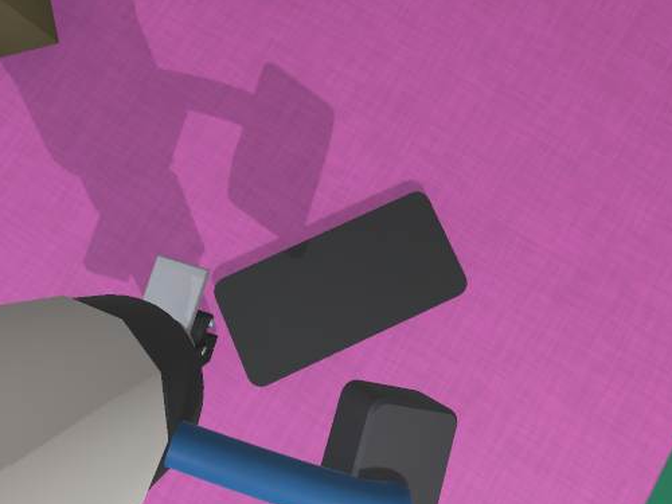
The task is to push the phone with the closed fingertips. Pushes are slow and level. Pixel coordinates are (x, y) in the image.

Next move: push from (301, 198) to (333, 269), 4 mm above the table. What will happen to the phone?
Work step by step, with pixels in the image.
In the image, it goes mostly down.
The center of mass is at (341, 286).
The push's line passes through the center of mass.
Pushing down, through the center of mass, slides it with almost no turn.
Answer: It slides along with almost no turn.
